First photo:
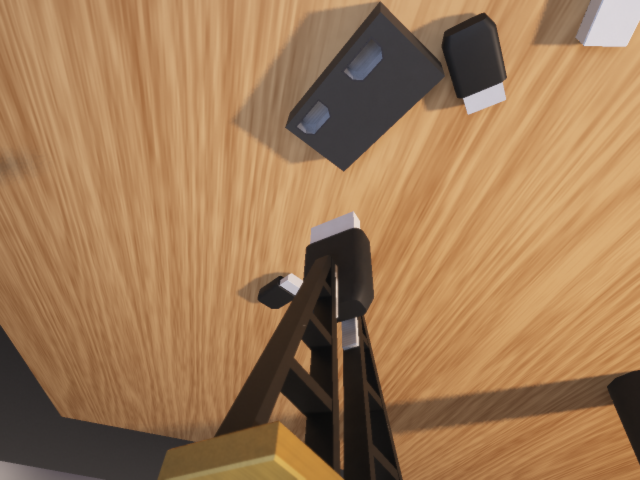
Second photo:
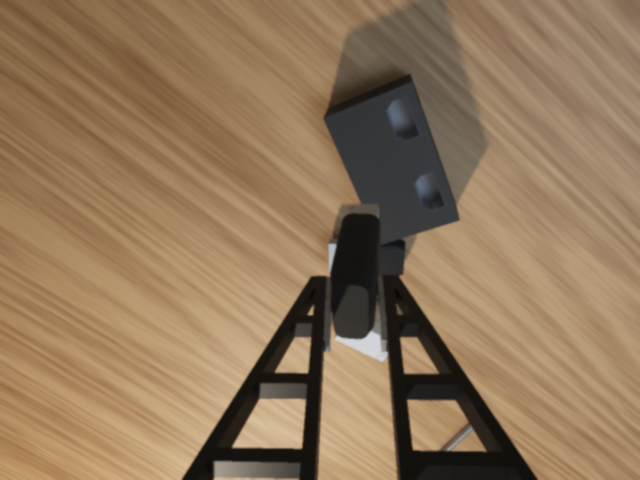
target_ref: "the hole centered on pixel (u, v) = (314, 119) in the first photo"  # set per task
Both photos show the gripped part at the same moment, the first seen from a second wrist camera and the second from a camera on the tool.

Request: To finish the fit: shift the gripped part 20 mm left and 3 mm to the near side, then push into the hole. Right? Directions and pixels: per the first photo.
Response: Not yet. Swing the gripped part's back end 3° left, pivoting on its tip. Roll it 22° counterclockwise, as seen from its back end. Then make that move, and guide it straight in.
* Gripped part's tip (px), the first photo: x=337, y=227
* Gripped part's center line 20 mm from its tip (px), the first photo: x=337, y=260
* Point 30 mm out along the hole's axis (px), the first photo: x=309, y=146
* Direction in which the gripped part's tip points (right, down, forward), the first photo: [0.05, -0.70, 0.71]
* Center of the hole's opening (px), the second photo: x=402, y=120
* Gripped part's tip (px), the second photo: x=364, y=228
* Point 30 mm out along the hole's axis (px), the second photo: x=402, y=139
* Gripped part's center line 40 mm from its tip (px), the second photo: x=353, y=298
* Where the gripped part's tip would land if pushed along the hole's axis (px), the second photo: x=374, y=147
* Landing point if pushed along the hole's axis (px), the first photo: x=346, y=129
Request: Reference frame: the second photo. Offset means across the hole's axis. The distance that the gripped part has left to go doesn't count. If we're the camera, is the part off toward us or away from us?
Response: away from us
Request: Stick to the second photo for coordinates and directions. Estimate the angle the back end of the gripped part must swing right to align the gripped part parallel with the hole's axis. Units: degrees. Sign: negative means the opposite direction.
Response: 1
